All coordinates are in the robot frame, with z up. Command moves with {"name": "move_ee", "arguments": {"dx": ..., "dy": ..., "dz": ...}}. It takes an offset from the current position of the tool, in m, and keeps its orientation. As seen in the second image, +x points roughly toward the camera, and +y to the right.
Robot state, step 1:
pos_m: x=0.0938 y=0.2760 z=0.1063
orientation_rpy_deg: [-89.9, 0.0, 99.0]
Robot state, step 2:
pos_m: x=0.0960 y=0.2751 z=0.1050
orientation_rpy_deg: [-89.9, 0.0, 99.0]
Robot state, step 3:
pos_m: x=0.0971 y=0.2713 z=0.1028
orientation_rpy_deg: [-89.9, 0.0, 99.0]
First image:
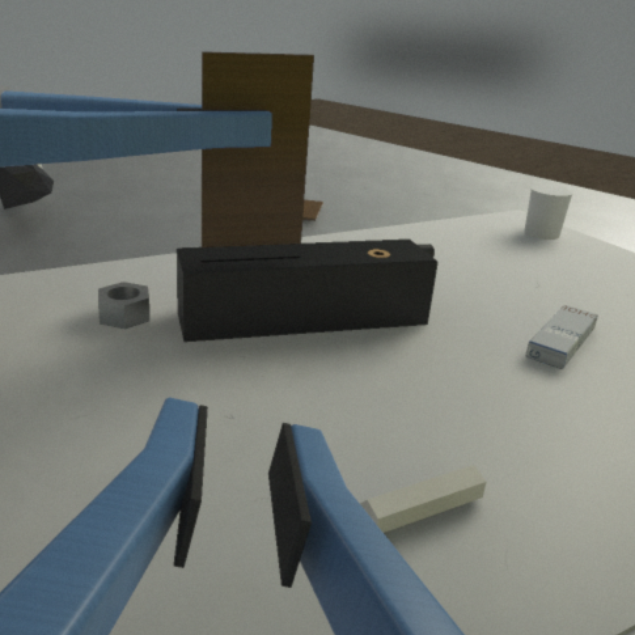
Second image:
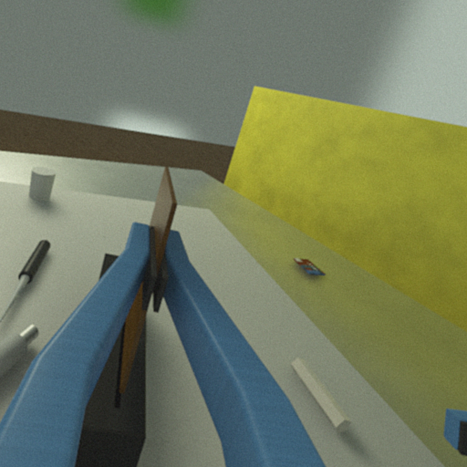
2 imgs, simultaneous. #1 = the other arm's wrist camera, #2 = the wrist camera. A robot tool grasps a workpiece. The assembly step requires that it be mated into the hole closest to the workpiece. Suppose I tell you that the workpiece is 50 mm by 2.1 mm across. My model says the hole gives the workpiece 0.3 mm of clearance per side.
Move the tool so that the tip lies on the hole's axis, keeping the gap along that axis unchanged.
{"name": "move_ee", "arguments": {"dx": 0.0000, "dy": -0.0003, "dz": 0.0000}}

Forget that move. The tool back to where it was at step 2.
{"name": "move_ee", "arguments": {"dx": -0.0011, "dy": 0.0038, "dz": 0.0022}}
